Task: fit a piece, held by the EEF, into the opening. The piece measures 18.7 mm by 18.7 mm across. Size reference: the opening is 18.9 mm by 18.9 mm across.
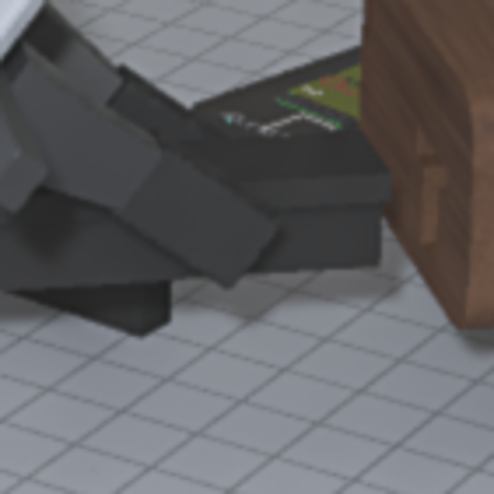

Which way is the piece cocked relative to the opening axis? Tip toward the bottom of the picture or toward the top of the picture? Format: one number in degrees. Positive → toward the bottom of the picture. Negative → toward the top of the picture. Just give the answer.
0

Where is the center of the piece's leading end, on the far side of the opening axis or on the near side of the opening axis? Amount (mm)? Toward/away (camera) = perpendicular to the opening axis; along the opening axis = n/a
Can't tell exactly from this view: probably between 2.0 mm to the near side and 8.0 mm to the far side. I'd look again from closer, or from another side.
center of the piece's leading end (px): (375,204)
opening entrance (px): (430,201)
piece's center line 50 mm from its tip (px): (78,221)
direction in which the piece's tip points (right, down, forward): [0.99, -0.04, 0.15]
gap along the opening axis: 9.3 mm
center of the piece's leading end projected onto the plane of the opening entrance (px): (430,200)
